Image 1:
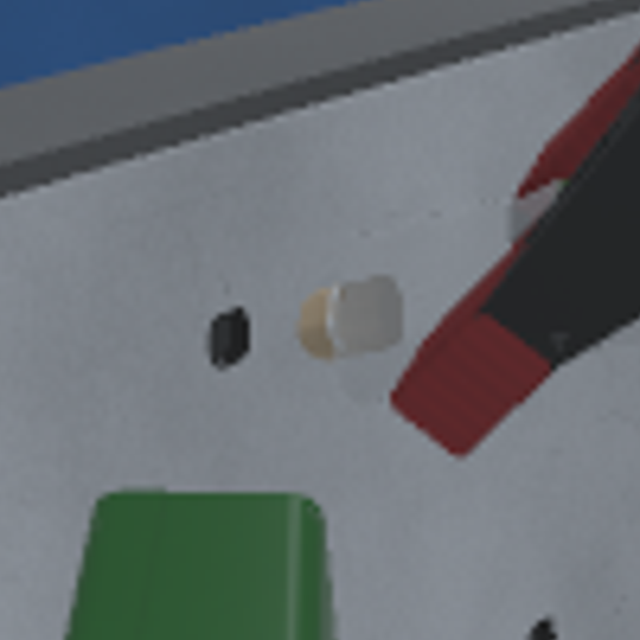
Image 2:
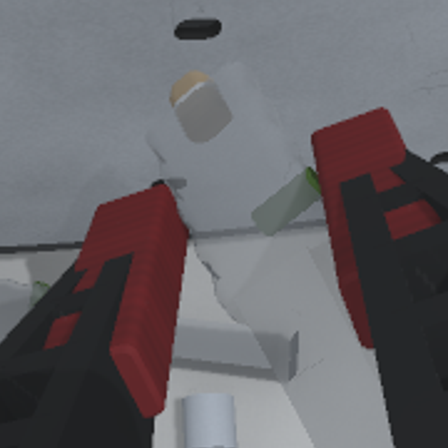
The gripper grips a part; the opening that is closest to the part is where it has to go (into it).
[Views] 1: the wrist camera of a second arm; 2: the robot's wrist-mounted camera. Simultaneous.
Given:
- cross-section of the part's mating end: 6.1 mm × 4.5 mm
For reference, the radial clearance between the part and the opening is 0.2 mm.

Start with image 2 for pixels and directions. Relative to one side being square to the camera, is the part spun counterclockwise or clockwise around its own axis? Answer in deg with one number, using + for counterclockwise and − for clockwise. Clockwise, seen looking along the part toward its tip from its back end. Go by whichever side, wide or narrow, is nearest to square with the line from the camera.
19.7

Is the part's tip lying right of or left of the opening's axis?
left

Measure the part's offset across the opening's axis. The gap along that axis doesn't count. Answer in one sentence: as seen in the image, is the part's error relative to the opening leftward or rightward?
Its error is leftward.

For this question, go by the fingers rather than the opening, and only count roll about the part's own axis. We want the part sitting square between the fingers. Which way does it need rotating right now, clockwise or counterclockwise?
It needs rotating clockwise, by 17.8°.

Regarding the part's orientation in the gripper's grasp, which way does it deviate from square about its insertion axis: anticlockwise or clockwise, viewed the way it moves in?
Anticlockwise

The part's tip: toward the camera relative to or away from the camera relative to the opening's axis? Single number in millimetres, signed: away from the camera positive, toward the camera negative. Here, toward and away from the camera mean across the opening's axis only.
-3

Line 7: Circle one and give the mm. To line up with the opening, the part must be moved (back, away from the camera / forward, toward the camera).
Back, away from the camera, 3 mm

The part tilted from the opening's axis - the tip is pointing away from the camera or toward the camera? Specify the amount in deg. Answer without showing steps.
11.9 degrees away

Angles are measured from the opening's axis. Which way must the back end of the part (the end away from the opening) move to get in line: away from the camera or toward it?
Away from the camera

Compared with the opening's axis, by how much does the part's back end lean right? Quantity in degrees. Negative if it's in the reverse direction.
12.8

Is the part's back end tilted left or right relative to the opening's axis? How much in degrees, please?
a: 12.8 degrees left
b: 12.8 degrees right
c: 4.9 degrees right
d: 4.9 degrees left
b

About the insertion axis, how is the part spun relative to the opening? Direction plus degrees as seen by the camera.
CCW 41.6°

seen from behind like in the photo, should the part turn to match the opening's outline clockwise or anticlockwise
clockwise
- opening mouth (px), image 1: (229, 338)
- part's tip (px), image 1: (308, 329)
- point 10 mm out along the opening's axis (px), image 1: (326, 347)
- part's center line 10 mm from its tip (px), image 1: (414, 304)
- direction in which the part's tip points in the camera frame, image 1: [-0.93, 0.20, 0.31]
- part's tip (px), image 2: (188, 84)
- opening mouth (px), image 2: (198, 29)
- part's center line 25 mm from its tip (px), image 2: (263, 230)
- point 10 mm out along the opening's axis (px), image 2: (209, 90)
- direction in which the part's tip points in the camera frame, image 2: [-0.38, -0.59, 0.71]
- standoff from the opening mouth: 10 mm
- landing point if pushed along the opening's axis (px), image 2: (177, 20)
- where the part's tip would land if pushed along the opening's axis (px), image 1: (207, 320)
